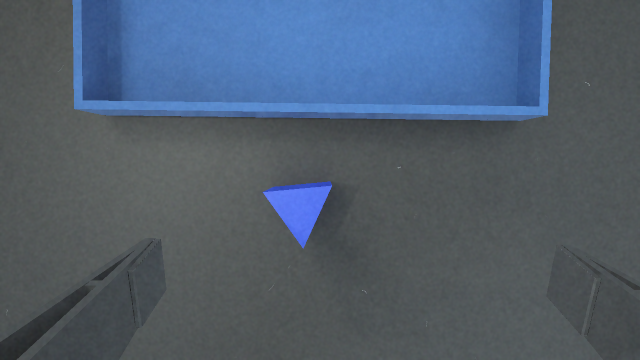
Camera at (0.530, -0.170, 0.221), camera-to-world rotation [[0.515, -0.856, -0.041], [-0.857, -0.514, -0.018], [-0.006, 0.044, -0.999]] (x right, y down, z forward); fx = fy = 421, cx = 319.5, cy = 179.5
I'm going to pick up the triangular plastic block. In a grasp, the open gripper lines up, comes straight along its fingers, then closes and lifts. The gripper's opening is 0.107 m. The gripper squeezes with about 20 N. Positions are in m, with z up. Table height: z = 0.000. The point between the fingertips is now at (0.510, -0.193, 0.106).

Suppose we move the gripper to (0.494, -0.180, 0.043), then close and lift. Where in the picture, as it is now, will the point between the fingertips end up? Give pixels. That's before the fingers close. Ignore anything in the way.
(298, 245)

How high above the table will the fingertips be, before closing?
0.043 m

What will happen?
The fingers miss it, and close on air.
